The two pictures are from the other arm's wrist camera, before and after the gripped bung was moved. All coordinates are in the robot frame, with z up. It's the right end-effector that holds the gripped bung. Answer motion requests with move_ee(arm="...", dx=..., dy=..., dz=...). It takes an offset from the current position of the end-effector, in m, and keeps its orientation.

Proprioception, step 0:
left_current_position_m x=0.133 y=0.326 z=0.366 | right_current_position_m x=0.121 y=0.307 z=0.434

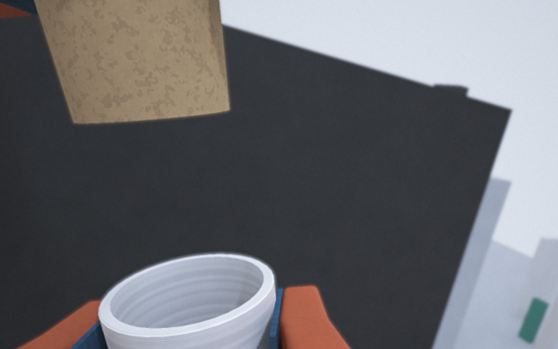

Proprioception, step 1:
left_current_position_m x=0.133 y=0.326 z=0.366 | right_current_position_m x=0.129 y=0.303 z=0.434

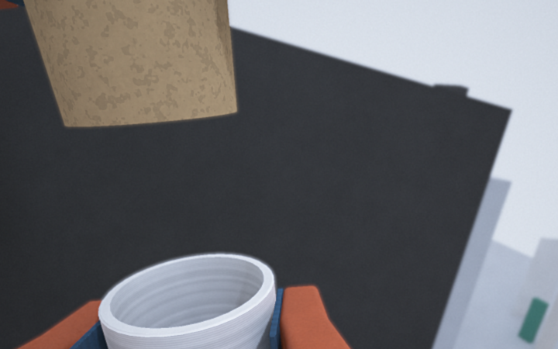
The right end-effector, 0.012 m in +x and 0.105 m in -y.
move_ee(arm="right", dx=0.012, dy=-0.105, dz=0.000)
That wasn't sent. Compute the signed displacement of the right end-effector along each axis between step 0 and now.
x=0.008 y=-0.004 z=0.000
